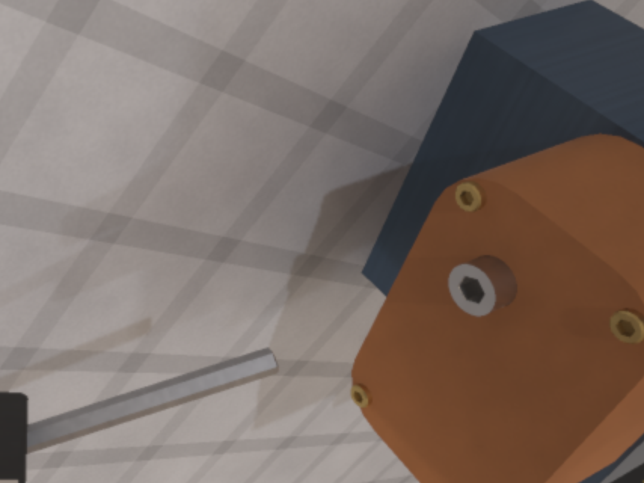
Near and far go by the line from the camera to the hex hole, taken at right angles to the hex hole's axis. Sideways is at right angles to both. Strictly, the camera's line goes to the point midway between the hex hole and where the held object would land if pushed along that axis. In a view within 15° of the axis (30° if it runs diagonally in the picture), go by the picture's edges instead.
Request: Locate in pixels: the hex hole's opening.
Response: [471, 290]
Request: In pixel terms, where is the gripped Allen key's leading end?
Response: [273, 359]
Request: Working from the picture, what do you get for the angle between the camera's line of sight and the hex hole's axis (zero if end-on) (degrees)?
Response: 45°
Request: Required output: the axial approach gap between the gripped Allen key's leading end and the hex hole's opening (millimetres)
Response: 37.8 mm
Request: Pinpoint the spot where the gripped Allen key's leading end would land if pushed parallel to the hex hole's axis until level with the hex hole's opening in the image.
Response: [450, 285]
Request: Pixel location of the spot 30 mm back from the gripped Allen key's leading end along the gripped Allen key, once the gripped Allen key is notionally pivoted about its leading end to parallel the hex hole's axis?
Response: [105, 430]
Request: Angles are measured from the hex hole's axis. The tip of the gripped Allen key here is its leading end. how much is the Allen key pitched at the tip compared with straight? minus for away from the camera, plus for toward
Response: +21°
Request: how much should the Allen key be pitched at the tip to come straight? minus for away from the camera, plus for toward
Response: -21°
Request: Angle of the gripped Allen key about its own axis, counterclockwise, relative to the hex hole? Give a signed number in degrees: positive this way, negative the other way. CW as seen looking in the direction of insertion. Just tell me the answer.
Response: -1
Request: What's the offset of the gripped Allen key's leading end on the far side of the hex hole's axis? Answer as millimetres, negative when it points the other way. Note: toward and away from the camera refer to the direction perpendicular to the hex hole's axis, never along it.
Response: +3.7
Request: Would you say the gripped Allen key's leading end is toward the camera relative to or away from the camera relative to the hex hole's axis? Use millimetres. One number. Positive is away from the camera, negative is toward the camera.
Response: +3.7
